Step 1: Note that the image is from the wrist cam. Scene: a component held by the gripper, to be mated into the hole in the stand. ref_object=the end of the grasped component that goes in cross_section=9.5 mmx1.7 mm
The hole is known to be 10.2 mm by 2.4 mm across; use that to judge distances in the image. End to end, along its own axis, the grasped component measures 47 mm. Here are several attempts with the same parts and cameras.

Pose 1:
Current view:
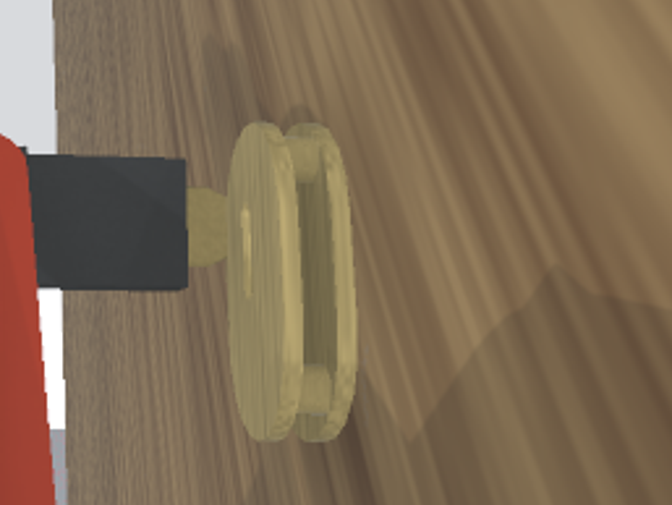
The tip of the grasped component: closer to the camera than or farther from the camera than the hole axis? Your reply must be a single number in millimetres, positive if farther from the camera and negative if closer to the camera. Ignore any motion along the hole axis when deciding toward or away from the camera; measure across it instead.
3.9

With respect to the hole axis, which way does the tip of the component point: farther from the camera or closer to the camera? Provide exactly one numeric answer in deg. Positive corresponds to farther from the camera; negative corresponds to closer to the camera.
3.1

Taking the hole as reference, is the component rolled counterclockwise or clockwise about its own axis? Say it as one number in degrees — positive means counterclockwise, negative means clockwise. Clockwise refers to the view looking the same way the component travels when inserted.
-1.0

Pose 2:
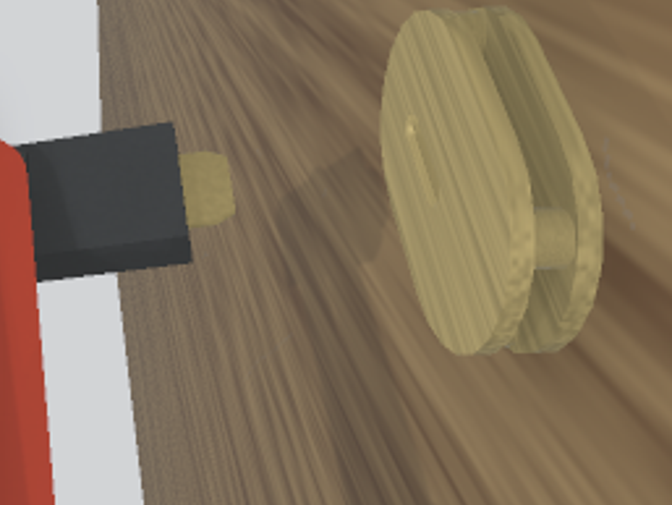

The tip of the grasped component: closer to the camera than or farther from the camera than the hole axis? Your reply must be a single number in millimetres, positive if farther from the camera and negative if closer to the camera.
9.4

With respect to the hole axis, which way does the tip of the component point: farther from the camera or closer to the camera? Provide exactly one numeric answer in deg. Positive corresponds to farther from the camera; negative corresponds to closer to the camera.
-7.2

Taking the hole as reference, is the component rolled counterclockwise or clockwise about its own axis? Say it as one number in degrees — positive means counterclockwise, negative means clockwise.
-5.0

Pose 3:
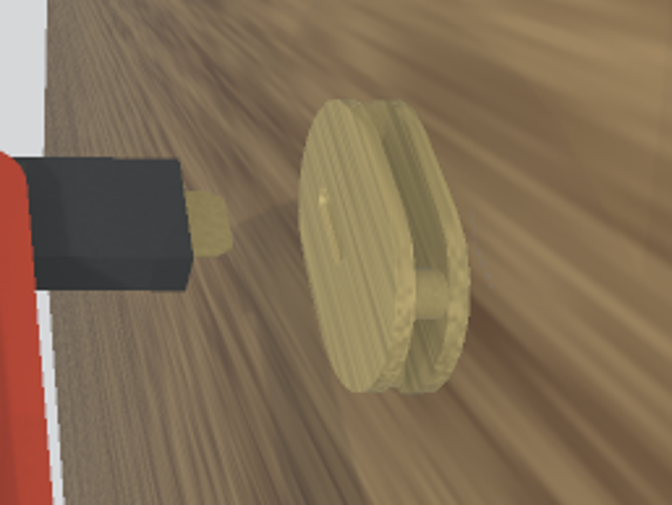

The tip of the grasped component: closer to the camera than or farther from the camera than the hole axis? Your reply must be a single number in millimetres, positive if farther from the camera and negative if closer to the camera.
0.0

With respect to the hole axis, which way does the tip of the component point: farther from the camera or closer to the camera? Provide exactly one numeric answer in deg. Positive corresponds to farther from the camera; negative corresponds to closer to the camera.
0.0

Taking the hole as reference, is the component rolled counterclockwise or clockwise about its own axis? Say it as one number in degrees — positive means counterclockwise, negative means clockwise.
0.0

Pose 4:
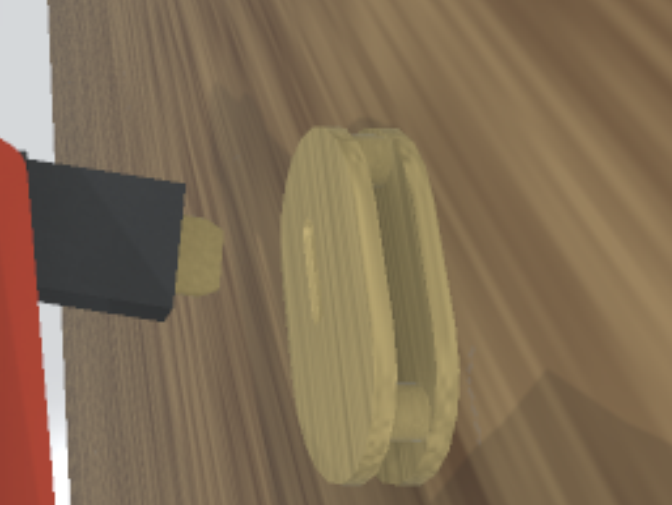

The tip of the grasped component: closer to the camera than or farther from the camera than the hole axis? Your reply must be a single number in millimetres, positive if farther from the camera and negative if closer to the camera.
12.7

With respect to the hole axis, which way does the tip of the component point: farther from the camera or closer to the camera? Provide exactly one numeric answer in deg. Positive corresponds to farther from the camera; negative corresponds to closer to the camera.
-1.8

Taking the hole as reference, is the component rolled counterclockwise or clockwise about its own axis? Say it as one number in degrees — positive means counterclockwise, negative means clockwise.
-0.6

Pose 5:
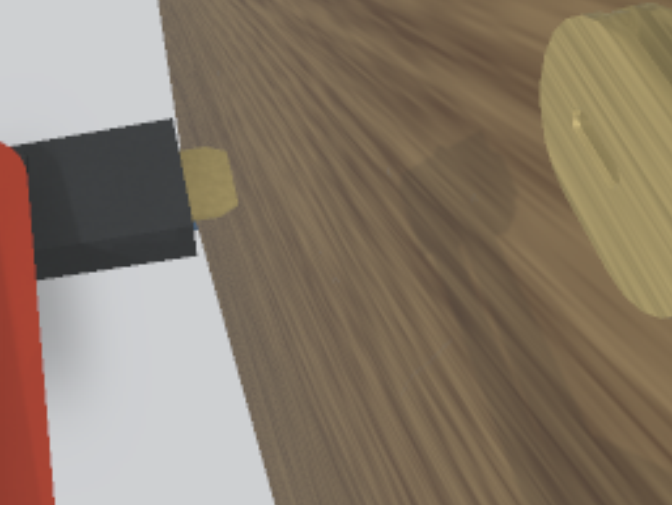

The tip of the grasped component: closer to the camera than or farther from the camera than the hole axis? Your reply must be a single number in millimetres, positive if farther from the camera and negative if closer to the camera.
-3.2

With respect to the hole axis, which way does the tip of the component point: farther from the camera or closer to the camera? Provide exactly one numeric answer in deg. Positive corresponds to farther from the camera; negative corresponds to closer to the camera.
-0.1

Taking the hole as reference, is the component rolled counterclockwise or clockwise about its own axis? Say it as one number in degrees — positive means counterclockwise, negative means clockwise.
-5.4

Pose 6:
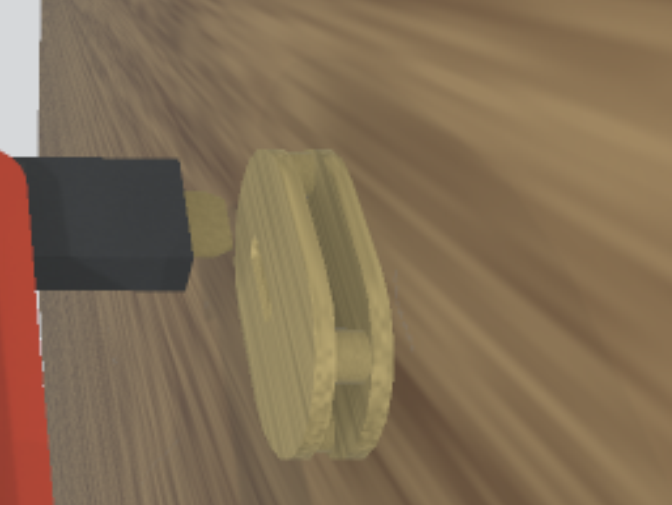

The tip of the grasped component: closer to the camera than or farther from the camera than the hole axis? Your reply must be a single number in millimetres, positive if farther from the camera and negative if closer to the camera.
4.5

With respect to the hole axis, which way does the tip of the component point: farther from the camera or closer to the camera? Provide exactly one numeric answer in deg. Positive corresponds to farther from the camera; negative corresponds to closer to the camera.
0.0

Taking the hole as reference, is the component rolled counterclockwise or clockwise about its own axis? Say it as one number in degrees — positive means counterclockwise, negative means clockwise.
-2.2

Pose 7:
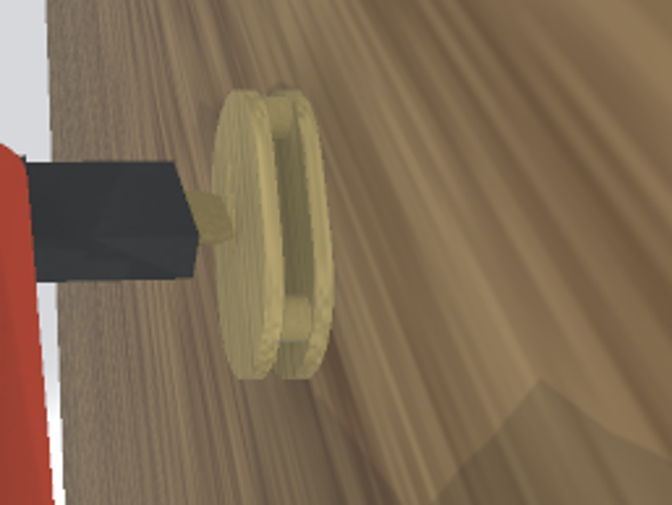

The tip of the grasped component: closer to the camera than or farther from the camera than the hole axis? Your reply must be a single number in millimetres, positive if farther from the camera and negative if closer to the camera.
-4.3

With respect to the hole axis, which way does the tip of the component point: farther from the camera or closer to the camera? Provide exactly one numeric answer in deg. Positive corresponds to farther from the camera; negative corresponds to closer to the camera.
3.6

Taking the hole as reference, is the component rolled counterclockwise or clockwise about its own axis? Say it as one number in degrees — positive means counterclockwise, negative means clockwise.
33.7
